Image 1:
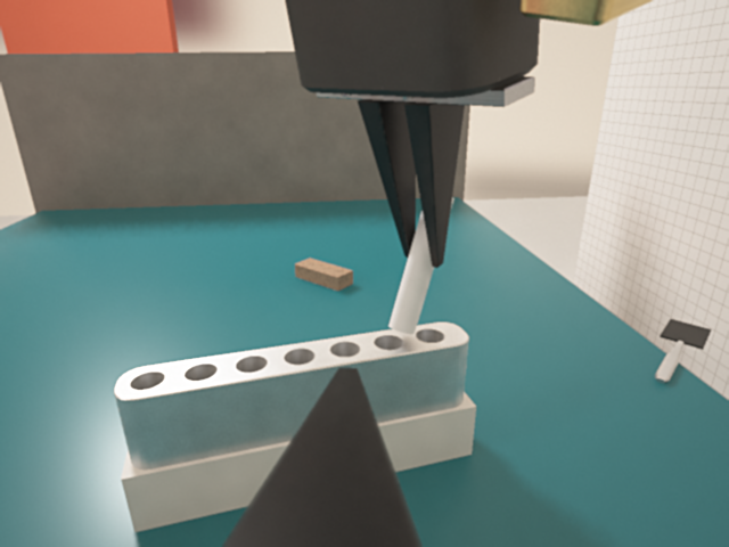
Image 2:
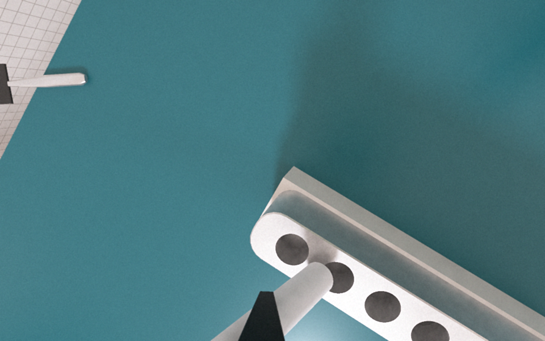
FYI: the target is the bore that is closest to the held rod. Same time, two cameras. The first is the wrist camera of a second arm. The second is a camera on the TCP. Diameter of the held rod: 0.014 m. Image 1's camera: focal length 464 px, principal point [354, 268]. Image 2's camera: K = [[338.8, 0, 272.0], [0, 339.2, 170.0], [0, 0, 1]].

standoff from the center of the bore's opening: 5.7 mm
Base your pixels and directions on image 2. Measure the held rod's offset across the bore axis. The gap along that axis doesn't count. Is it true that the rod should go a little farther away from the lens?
Yes
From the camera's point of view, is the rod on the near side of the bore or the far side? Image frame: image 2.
The near side.
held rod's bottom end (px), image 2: [318, 277]
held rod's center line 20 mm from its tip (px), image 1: [412, 293]
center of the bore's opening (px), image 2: [336, 277]
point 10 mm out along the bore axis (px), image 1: [388, 325]
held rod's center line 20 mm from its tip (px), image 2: [295, 297]
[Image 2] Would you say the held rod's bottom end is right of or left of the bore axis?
left
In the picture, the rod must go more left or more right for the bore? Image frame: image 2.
More right
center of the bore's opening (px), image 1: [388, 342]
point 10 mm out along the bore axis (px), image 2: [335, 289]
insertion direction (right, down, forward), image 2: [0.23, -0.20, 0.95]
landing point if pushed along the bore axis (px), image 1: [401, 338]
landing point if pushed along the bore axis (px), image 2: [319, 271]
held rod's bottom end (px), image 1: [401, 329]
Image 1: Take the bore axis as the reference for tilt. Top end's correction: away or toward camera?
toward
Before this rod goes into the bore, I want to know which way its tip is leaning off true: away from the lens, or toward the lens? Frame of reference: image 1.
Toward the lens
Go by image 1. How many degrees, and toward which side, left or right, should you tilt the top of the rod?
15 degrees, left
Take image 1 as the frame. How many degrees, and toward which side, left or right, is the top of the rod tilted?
15 degrees, right
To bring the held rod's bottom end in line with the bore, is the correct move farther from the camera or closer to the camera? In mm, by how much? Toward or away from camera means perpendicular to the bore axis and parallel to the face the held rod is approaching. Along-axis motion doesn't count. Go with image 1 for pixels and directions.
4.3 mm closer
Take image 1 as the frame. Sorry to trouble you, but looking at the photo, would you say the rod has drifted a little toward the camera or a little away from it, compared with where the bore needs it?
away
